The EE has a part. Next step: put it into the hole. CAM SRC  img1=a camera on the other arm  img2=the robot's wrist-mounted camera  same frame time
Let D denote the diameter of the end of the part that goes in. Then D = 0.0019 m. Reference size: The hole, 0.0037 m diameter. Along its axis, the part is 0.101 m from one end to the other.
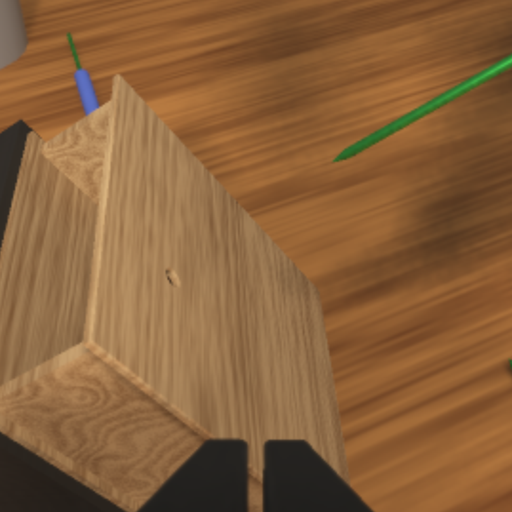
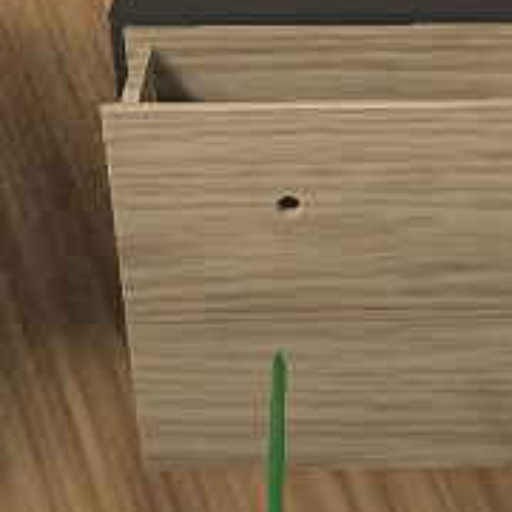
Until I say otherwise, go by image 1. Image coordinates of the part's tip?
(332, 161)

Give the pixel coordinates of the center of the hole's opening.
(173, 277)

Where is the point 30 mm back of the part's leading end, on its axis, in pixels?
(486, 74)

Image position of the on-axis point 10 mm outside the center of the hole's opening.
(213, 255)

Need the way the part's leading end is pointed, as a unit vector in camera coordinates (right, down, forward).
[-0.83, 0.45, 0.34]

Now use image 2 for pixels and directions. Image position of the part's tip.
(279, 349)

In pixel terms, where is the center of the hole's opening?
(288, 206)

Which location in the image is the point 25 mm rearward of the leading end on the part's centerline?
(275, 499)

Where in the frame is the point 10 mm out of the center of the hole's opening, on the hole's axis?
(287, 243)

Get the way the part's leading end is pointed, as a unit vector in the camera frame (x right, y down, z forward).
[-0.02, -0.49, 0.87]

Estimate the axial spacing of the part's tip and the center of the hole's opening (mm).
40.6 mm

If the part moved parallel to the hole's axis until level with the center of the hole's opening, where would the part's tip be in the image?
(285, 178)

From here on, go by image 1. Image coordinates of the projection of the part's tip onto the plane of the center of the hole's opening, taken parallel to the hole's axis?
(153, 261)

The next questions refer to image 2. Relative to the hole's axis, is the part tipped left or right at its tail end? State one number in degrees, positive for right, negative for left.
0

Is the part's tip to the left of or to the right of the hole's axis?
left

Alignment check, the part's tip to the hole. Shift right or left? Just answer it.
right

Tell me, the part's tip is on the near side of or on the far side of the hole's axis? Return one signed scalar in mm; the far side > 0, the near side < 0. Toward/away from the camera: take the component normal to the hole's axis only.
-6.1
